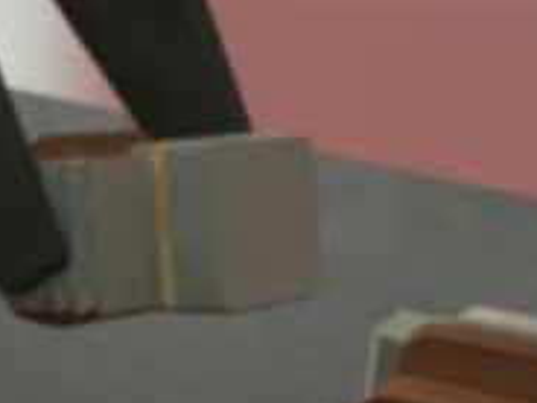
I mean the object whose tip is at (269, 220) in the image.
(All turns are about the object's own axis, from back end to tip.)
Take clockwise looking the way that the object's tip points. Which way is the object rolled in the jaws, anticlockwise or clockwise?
anticlockwise
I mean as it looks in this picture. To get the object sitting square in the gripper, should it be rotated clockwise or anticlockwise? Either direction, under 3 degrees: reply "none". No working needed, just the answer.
anticlockwise
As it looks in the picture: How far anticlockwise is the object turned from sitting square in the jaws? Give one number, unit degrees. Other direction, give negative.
-6
